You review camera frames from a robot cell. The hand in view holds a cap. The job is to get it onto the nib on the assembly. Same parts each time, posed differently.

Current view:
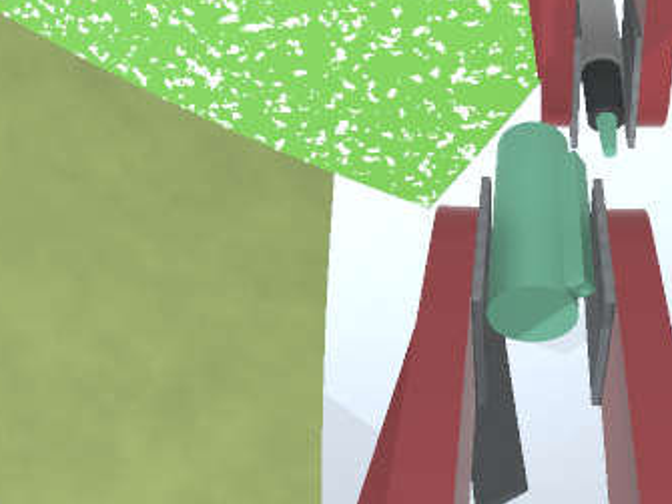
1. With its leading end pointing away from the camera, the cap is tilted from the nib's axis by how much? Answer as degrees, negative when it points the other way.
+9

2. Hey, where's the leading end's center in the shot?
[532, 148]

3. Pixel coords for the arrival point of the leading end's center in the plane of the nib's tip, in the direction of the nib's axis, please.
[532, 144]

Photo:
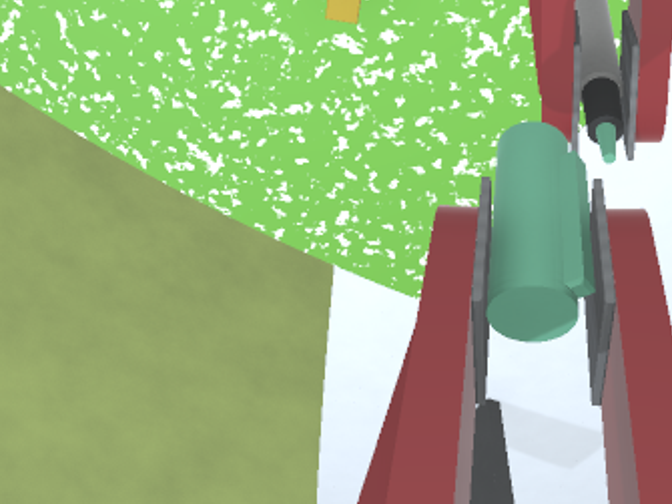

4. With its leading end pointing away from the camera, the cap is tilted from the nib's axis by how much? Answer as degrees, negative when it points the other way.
0

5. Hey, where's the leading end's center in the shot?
[532, 148]

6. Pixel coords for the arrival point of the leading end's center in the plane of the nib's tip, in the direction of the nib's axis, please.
[533, 136]
